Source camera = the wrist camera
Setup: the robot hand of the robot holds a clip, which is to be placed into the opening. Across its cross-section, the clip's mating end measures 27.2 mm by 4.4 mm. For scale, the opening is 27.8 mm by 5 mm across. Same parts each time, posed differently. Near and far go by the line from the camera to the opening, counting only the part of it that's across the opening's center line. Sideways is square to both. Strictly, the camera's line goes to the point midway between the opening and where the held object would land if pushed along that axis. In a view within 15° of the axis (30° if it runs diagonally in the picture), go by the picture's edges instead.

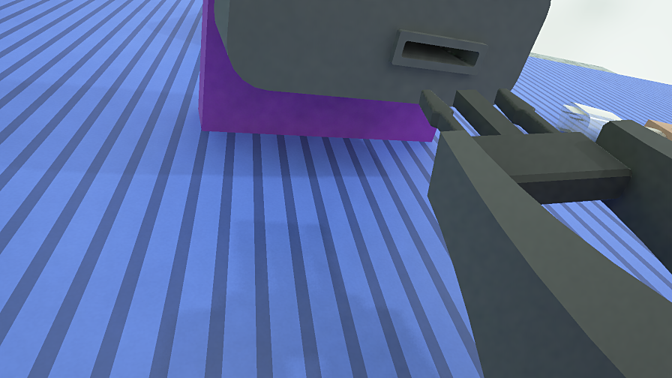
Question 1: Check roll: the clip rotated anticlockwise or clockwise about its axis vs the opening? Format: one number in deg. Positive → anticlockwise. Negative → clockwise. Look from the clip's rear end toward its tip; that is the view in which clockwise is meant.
10
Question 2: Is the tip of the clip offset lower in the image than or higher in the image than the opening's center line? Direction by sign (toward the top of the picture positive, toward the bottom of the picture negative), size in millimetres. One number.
-6.3
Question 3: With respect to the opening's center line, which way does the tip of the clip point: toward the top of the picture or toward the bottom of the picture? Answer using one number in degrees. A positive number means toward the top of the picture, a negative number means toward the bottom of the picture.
5
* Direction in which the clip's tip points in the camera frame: [-0.18, -0.59, 0.79]

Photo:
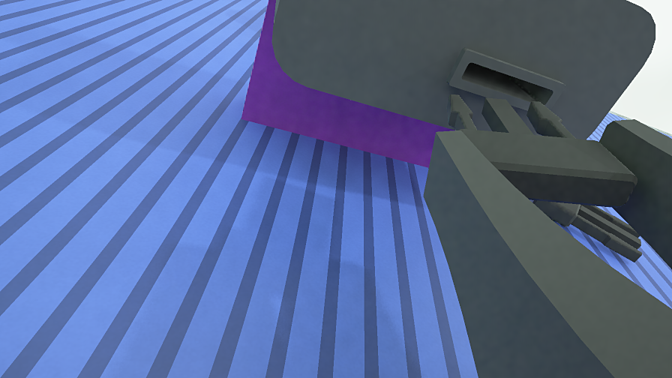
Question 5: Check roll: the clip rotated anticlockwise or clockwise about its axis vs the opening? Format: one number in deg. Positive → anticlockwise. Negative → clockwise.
16
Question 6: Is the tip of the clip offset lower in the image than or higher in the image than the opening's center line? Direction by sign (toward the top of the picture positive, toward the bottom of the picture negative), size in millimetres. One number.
-6.4
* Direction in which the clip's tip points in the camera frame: [0.08, -0.53, 0.85]

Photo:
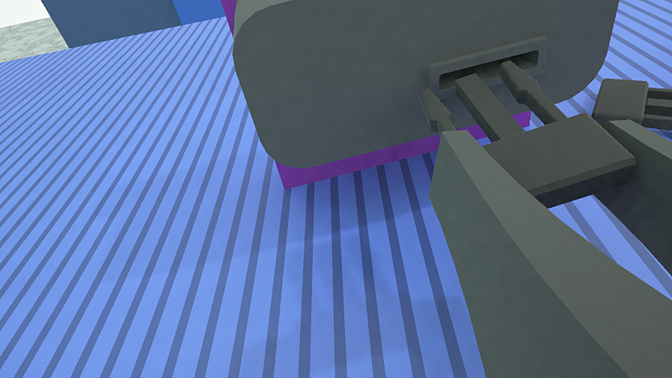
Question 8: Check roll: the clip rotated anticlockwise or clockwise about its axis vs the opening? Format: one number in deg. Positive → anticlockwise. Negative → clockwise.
6
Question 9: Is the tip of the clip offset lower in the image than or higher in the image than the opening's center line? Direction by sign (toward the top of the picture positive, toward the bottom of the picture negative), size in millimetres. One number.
-6.0
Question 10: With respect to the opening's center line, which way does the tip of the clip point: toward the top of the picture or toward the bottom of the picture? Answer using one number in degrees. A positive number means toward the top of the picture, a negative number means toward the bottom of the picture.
6
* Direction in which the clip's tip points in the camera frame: [-0.19, -0.69, 0.70]

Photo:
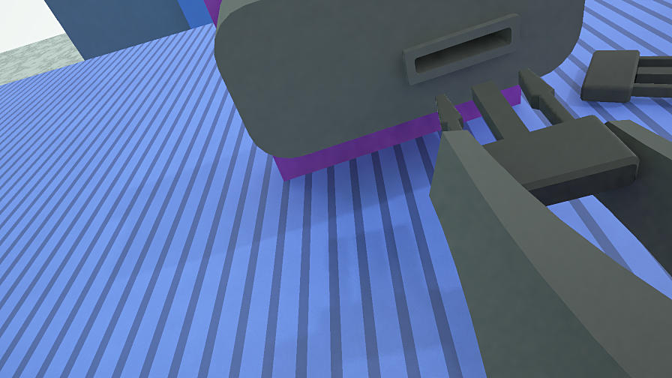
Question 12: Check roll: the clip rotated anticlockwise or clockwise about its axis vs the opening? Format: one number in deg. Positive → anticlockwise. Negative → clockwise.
3
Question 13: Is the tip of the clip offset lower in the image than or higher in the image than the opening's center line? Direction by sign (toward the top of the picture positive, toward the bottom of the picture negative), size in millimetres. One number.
-4.3
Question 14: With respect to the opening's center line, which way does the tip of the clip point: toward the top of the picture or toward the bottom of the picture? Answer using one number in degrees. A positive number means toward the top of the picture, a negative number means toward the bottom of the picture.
7
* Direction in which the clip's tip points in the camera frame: [-0.04, -0.65, 0.76]

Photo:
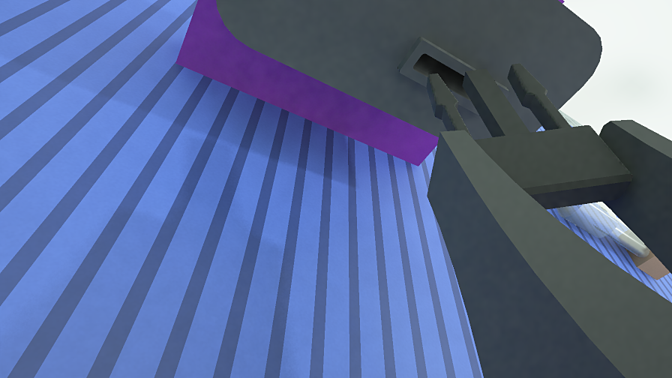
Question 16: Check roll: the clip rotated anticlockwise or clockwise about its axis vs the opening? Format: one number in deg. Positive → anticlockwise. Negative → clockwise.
34
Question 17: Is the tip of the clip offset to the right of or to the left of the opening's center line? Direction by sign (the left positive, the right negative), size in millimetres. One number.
-4.2
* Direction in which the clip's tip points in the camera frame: [-0.13, -0.74, 0.66]

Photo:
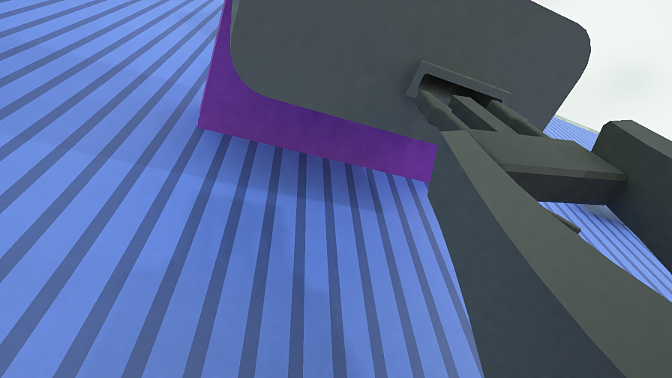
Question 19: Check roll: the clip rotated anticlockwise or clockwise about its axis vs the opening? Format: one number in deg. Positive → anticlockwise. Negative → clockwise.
9
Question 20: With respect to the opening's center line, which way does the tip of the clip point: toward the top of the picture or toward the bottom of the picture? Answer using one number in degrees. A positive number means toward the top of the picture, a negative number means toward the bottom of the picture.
-2
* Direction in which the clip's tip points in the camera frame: [-0.22, -0.54, 0.81]

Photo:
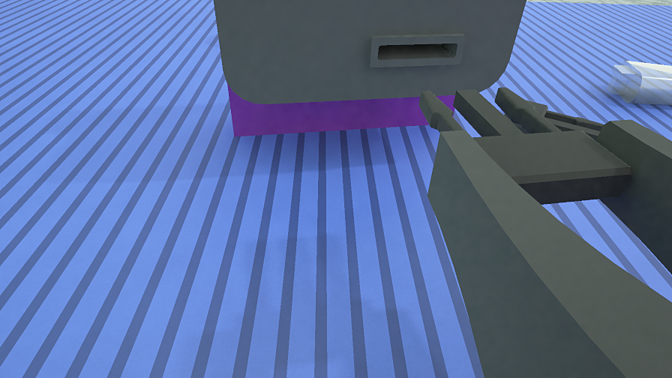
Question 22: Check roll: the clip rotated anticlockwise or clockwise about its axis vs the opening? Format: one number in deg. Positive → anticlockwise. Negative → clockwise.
0
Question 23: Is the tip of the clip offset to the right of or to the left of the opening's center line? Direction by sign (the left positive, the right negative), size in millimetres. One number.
0.0
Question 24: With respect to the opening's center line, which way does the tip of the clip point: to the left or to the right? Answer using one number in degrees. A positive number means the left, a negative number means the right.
0
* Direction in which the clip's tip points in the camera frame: [-0.18, -0.59, 0.79]

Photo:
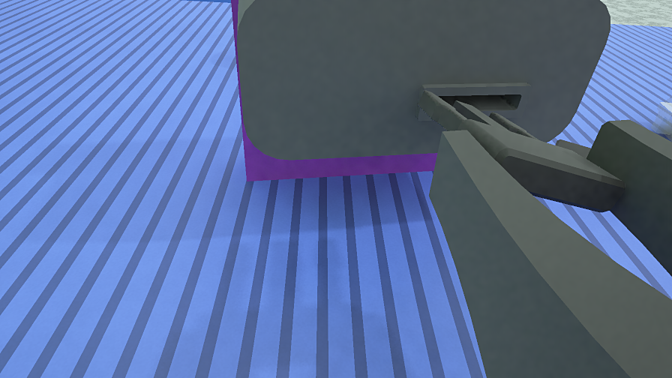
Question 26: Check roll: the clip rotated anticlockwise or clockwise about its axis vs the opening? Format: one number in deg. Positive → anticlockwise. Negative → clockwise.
-17
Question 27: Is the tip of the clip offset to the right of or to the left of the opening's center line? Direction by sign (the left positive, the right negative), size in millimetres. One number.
4.1
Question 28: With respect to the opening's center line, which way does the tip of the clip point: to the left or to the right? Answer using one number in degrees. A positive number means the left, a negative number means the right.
6
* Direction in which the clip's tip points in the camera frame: [-0.19, -0.49, 0.85]
